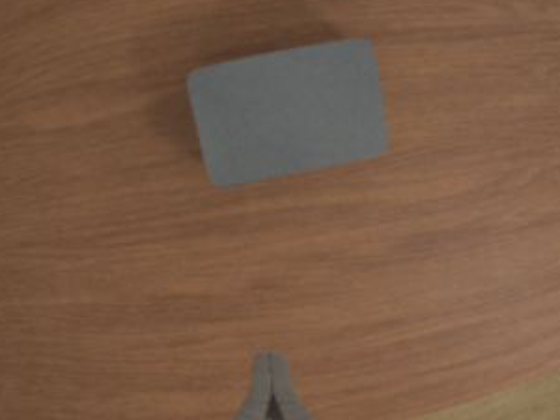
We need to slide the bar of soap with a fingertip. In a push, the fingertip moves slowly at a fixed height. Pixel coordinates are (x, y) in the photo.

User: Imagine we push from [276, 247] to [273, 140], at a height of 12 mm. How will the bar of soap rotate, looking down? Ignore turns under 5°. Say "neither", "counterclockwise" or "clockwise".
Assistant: clockwise
